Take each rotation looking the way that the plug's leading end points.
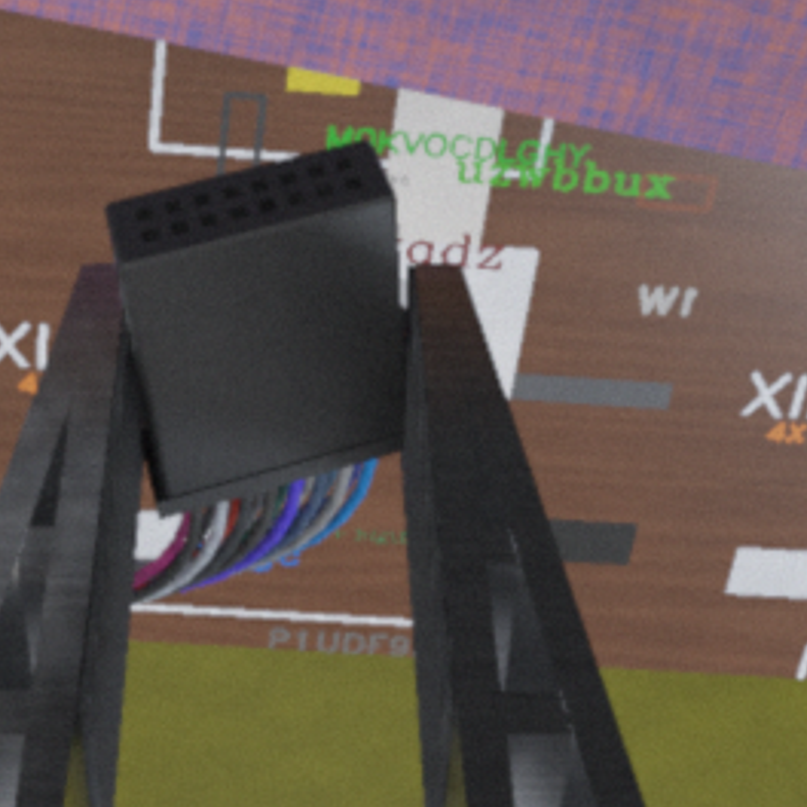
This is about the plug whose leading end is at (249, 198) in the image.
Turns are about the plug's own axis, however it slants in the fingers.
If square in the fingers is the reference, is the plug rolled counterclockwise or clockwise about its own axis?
clockwise
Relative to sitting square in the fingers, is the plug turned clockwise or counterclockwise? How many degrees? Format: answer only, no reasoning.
clockwise, 15°
